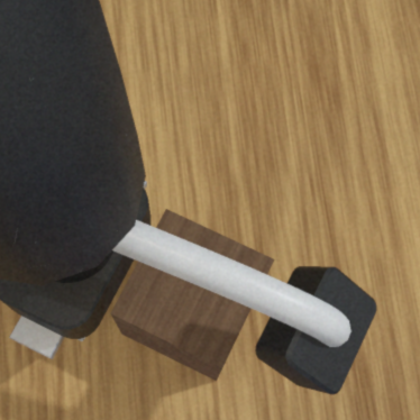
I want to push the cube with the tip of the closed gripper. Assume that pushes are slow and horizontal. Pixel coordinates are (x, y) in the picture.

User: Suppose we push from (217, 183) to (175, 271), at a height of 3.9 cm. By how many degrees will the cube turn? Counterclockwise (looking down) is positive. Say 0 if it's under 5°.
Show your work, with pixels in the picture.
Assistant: In the picture, it goes mostly down.
The center of mass is at (192, 299).
The push's line passes left of the center of mass.
Pushing down, left of the center of mass, turns it counterclockwise.
Answer: 12
